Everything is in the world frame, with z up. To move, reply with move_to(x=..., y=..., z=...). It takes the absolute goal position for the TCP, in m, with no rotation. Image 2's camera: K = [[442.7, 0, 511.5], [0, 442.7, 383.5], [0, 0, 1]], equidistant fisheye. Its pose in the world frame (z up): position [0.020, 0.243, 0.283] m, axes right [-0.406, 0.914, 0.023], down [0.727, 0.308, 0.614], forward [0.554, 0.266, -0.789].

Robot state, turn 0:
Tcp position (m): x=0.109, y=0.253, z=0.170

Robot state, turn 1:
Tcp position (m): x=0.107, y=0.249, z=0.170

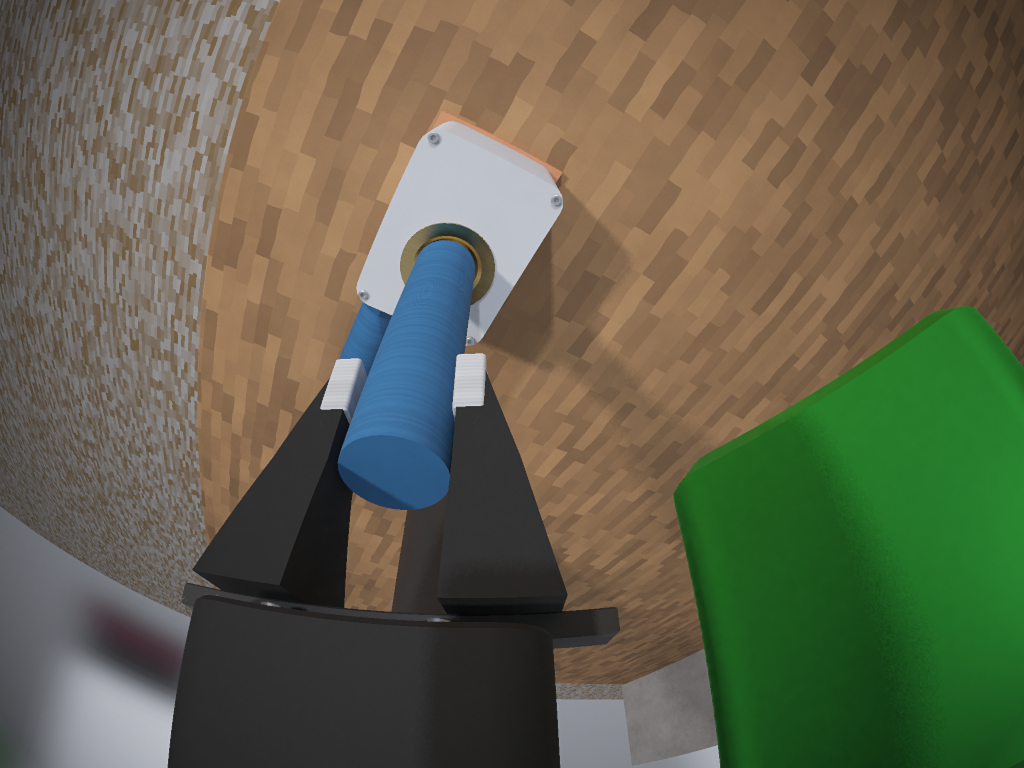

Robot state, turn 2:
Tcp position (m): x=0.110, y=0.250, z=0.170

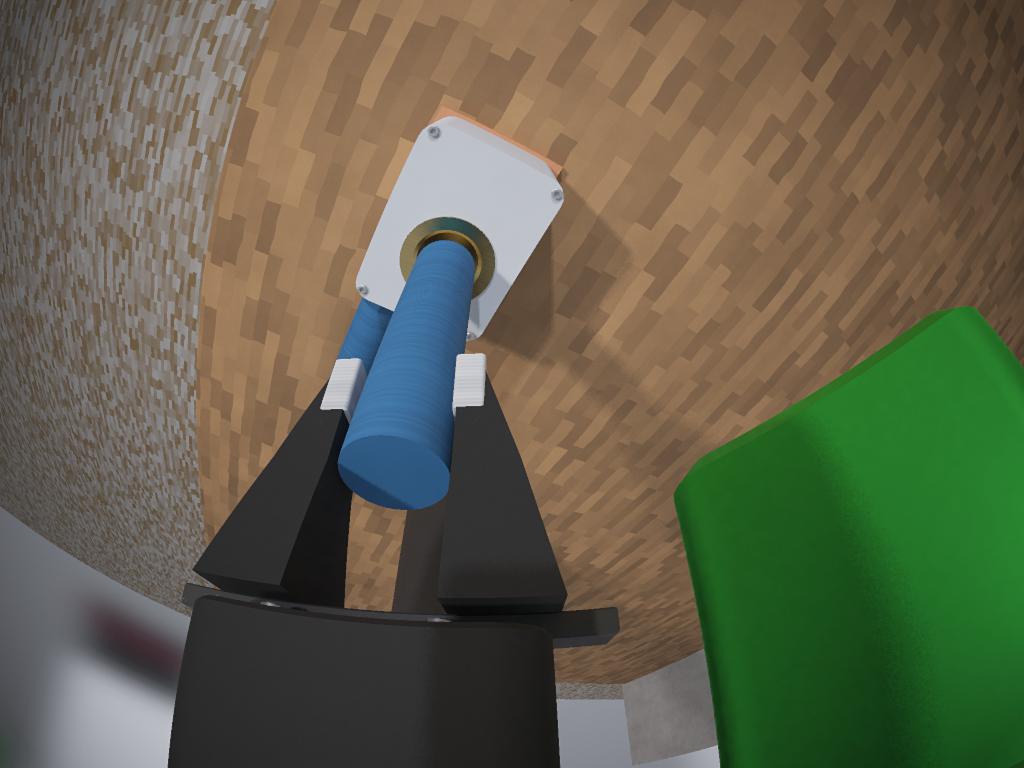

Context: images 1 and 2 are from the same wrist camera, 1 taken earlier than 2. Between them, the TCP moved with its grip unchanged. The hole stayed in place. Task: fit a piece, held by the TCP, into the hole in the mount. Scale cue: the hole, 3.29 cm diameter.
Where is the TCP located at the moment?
x=0.110, y=0.250, z=0.170

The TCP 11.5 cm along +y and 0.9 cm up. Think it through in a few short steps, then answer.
Now at x=0.110, y=0.250, z=0.170
Move by x=0.000, y=0.115, z=0.009
x: 0.110 + 0.000 = 0.110
y: 0.250 + 0.115 = 0.365
z: 0.170 + 0.009 = 0.179
=> move_to(x=0.110, y=0.365, z=0.179)

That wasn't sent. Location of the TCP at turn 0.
x=0.109, y=0.253, z=0.170
